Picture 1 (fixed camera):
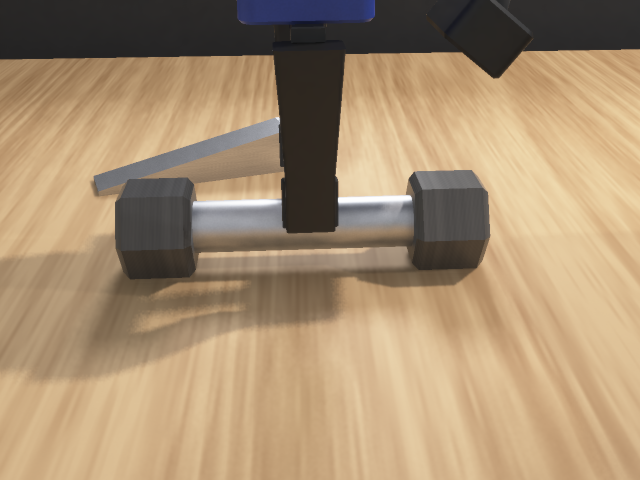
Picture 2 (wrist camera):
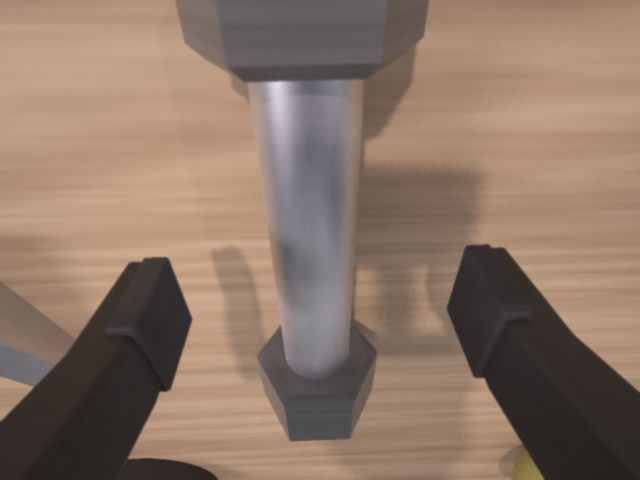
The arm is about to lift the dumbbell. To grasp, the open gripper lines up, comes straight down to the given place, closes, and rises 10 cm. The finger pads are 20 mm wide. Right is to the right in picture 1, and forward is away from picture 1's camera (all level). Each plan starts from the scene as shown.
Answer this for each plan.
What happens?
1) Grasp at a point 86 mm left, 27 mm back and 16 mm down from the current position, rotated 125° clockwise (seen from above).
It slips out as the fingers close.
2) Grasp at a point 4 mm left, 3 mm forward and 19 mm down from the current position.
It's held firmly, and lifts cleanly.
